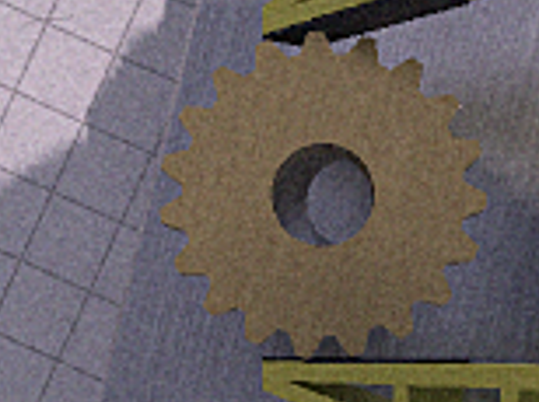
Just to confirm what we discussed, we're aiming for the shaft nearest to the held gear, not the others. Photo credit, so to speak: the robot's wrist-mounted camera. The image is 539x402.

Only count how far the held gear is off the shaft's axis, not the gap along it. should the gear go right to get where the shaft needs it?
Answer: yes
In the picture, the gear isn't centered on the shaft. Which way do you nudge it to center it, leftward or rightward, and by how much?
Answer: Rightward, 3.7 mm
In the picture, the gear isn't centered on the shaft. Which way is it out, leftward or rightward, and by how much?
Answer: Leftward, 3.7 mm
